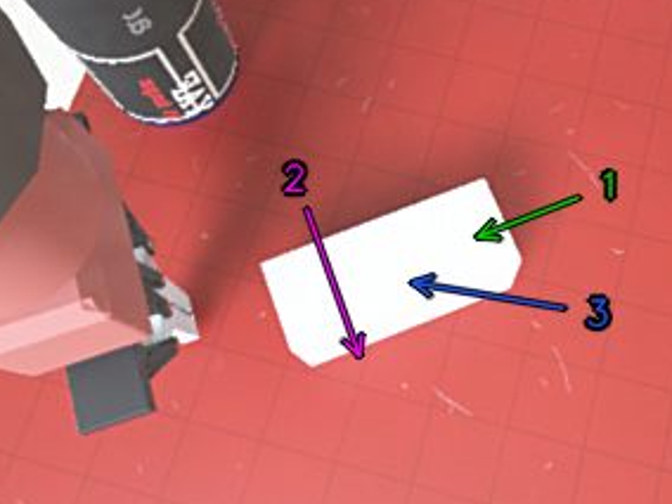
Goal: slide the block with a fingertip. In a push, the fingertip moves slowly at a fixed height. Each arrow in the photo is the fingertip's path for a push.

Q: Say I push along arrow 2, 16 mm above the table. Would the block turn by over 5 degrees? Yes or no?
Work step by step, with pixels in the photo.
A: The push goes from [306, 209] to [359, 355].
In the photo, it goes mostly down.
The center of mass is at [394, 276].
The push's line passes left of the center of mass.
Pushing down, left of the center of mass, turns it counterclockwise.
Answer: Yes
